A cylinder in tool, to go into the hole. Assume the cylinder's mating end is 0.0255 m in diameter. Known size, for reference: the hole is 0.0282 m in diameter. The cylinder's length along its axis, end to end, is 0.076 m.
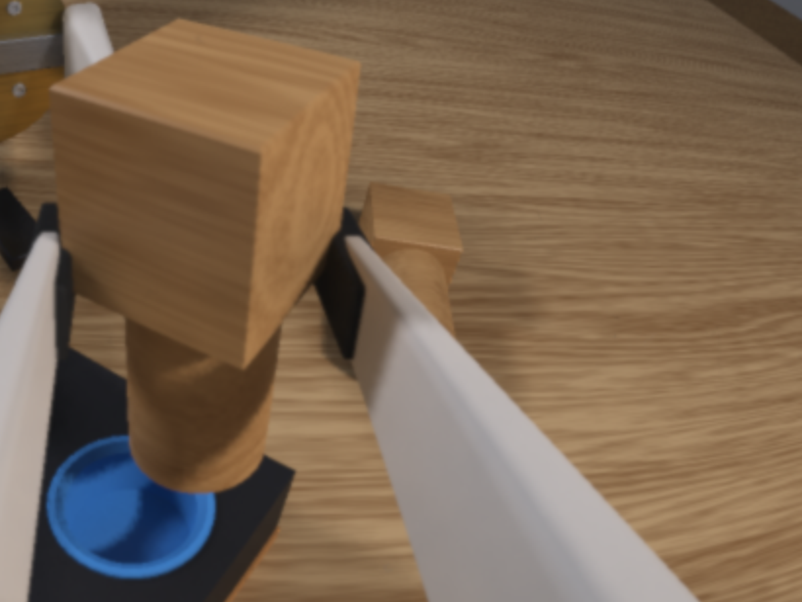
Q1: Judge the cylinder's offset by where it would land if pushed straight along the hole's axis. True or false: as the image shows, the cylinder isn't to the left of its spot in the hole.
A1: True

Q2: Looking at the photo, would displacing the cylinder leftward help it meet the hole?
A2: Yes

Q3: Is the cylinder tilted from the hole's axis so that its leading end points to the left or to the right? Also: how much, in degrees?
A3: 3° right

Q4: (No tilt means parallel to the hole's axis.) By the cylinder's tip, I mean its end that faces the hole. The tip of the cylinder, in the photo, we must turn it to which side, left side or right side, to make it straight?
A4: left

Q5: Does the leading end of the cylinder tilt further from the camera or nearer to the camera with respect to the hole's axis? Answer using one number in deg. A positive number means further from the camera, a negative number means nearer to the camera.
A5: -5

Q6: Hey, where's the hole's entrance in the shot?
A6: (131, 501)

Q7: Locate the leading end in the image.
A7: (197, 445)

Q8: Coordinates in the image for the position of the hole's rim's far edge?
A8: (137, 448)

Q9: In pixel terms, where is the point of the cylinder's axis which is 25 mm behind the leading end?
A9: (201, 352)

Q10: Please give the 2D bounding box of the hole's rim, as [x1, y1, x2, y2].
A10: [64, 447, 197, 560]

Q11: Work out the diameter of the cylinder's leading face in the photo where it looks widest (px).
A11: 116

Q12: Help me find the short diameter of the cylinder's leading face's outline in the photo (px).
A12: 88

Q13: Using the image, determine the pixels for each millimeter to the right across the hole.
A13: 4.8

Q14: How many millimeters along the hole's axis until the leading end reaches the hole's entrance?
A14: 22.5 mm

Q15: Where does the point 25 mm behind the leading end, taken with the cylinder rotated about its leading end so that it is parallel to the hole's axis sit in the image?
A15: (208, 361)

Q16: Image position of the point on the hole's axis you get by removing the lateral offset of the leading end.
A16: (133, 443)

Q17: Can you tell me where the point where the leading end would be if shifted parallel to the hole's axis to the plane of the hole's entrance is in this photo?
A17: (188, 503)
